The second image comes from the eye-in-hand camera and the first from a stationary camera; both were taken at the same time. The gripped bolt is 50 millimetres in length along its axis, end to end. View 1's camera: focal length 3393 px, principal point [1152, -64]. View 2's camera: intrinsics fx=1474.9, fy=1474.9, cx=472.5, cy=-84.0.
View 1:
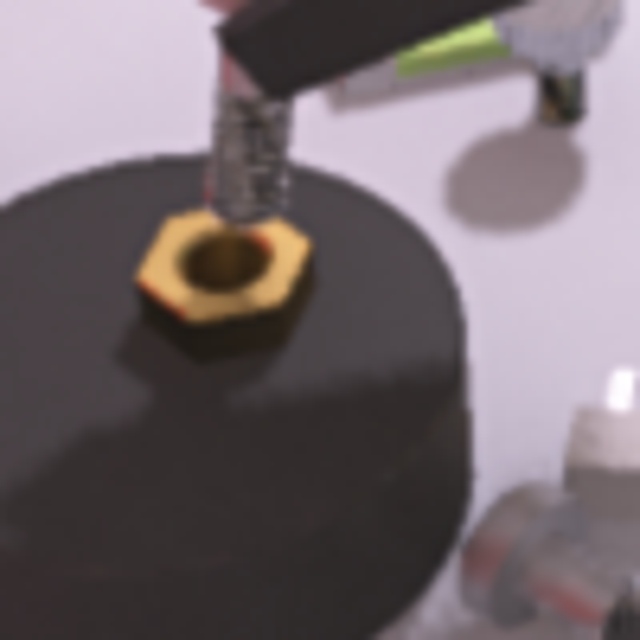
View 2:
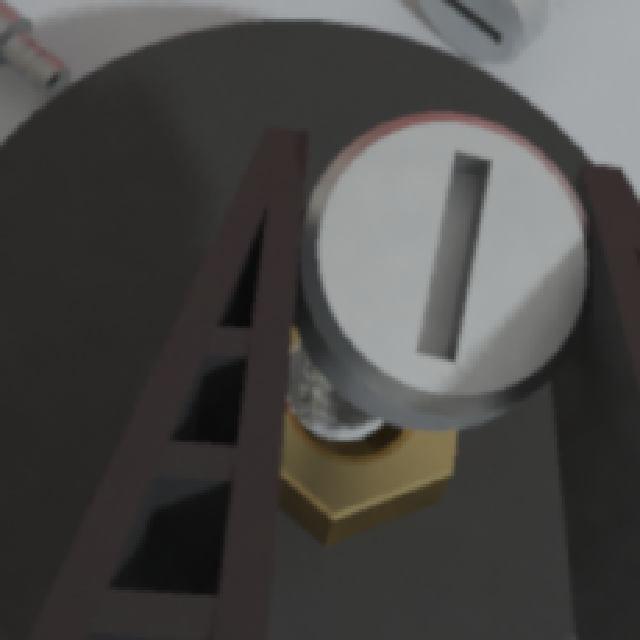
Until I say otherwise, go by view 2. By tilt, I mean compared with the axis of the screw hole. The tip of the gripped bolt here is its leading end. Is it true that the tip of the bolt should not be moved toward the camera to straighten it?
No

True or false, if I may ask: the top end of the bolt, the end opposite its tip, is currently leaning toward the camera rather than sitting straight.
True

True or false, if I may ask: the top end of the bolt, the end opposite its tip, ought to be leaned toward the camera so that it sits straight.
False

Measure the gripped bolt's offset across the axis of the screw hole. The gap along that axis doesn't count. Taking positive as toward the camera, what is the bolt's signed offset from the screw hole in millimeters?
+4 mm

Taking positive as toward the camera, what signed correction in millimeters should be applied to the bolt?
-4 mm

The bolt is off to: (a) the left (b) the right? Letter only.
a

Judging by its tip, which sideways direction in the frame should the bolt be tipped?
Right

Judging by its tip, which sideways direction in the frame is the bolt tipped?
Left

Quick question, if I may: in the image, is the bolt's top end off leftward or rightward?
It is off 7° rightward.
